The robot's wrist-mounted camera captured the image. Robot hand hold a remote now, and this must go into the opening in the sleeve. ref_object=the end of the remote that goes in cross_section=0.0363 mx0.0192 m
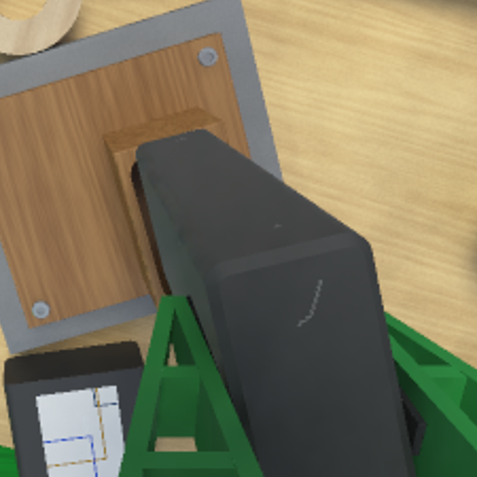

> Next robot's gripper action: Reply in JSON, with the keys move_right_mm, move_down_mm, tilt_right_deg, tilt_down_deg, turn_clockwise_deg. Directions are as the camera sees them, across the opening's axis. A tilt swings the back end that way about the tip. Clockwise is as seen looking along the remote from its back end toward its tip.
{"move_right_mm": 2.5, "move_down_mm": 6.1, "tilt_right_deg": 3, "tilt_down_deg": 2, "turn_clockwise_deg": -2}
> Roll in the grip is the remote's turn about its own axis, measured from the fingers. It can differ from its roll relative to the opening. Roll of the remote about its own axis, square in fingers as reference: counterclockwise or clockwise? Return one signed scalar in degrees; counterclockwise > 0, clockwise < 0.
15
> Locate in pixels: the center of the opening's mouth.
(190, 221)
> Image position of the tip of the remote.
(187, 205)
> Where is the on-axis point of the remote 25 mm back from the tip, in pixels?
(204, 230)
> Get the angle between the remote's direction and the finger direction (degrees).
12
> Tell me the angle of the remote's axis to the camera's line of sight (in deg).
15
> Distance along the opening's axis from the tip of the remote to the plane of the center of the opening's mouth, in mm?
7 mm
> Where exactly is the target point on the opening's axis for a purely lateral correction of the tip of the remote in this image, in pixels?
(196, 228)
